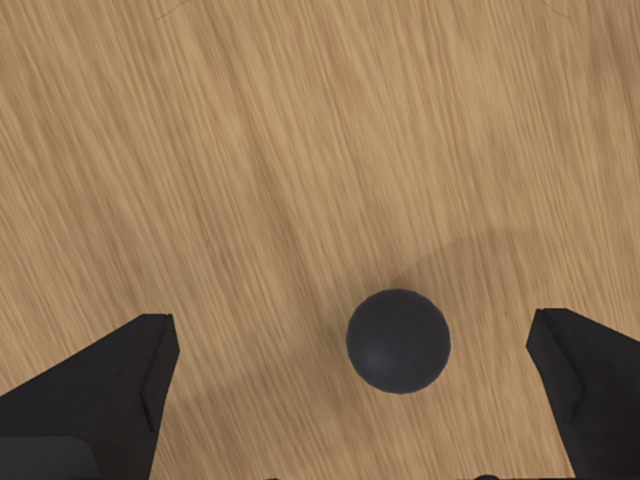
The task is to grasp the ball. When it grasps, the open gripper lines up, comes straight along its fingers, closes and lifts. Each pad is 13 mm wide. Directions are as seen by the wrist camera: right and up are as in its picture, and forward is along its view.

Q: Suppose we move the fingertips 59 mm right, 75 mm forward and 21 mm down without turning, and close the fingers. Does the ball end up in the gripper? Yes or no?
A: No

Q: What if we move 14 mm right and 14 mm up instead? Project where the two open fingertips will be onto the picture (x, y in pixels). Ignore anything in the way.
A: [230, 277] and [583, 272]

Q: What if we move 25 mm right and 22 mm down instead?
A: [272, 419] and [625, 414]
